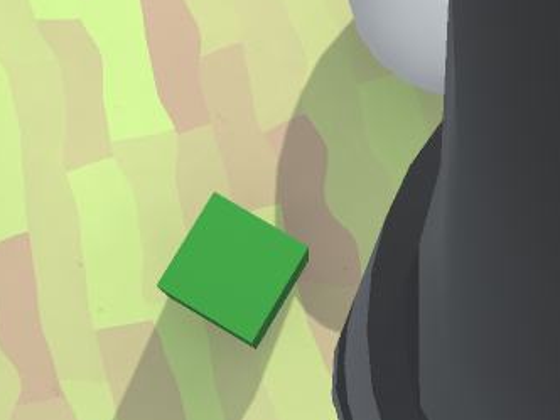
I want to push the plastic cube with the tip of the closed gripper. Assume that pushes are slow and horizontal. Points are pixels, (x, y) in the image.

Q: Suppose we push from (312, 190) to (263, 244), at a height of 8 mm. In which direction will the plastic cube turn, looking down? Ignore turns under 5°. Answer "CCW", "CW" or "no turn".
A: no turn
